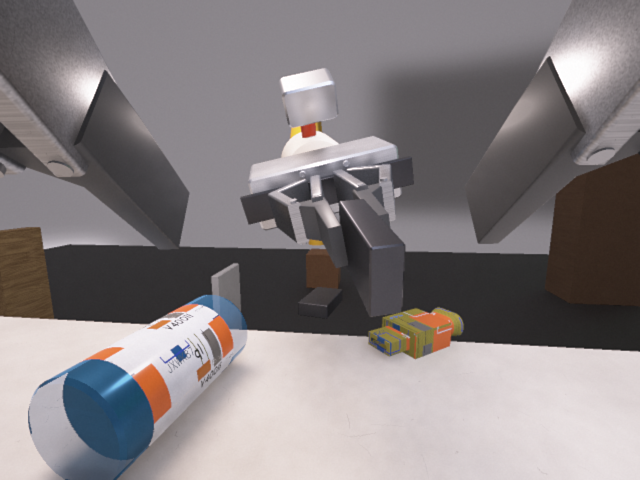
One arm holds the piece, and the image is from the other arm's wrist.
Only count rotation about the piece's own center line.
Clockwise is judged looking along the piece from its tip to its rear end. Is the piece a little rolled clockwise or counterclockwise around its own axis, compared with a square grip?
Clockwise
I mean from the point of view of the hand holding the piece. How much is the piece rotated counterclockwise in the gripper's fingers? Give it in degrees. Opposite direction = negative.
8
